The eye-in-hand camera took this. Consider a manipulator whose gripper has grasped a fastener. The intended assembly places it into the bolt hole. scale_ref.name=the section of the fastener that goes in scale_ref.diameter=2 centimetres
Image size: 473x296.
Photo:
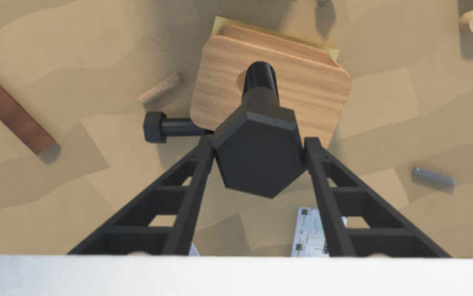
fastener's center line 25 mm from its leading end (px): [260, 84]
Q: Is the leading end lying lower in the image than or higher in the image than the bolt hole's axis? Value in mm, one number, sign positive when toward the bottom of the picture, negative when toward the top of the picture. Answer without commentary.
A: -12.7
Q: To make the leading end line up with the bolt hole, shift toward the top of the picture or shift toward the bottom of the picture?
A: down
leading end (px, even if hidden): [260, 75]
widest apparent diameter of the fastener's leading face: 27 px
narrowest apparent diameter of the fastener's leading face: 26 px
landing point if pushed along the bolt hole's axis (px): [260, 68]
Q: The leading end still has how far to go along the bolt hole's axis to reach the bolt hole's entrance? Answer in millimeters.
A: Hard to tell at this size: roughly 18 to 46 mm. A closer look would help.
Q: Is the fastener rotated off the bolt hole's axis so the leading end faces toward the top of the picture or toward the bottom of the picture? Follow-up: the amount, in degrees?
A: 0°
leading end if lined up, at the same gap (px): [250, 93]
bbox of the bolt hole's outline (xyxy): [237, 71, 265, 98]
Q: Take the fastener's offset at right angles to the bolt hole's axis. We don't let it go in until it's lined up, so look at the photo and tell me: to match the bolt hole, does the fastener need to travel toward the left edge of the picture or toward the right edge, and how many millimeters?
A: Toward the left edge, 6.7 mm
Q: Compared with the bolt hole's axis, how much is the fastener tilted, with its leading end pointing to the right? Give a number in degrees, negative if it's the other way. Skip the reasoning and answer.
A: 0
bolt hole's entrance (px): [251, 85]
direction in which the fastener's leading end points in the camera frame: [0.01, -0.39, 0.92]
